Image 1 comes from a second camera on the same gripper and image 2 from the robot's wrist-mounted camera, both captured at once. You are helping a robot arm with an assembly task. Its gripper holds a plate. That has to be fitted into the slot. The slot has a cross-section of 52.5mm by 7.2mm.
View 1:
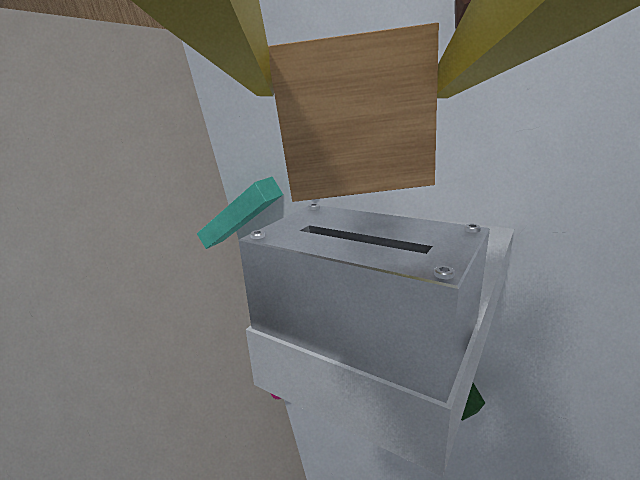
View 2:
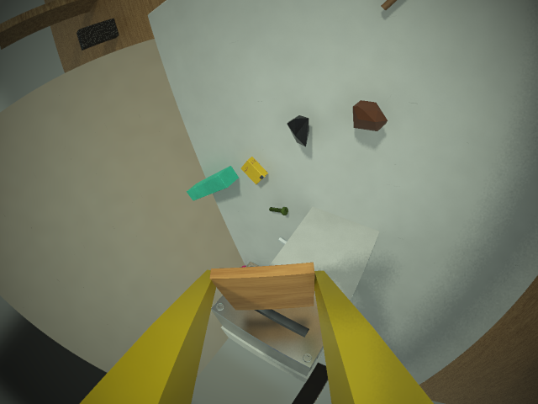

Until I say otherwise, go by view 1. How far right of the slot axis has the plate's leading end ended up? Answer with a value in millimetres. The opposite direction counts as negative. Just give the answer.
1
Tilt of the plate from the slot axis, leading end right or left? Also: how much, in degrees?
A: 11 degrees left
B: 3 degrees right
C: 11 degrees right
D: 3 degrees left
B
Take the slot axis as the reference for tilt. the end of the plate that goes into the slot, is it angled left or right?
right
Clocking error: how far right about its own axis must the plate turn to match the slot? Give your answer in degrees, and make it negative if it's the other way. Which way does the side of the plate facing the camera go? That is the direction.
-33
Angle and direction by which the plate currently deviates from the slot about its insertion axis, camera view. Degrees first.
33° counterclockwise
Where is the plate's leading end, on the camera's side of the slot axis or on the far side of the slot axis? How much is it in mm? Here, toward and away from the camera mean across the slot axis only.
Far side, 1 mm
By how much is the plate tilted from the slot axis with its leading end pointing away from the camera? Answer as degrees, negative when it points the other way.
5
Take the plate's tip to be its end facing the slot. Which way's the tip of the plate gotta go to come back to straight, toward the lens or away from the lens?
Toward
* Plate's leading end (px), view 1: (361, 191)
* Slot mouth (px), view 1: (360, 237)
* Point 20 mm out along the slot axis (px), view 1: (360, 186)
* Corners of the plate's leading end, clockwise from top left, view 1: (293, 196), (430, 180), (434, 185), (292, 202)
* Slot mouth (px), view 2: (274, 316)
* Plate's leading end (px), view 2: (274, 305)
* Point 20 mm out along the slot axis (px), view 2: (272, 305)
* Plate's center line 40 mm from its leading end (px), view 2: (263, 279)
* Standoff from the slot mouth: 18 mm
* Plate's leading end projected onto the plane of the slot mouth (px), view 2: (275, 314)
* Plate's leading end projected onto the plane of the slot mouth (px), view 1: (362, 236)
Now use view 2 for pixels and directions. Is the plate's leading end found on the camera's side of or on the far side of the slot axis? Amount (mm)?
Far side, 1 mm
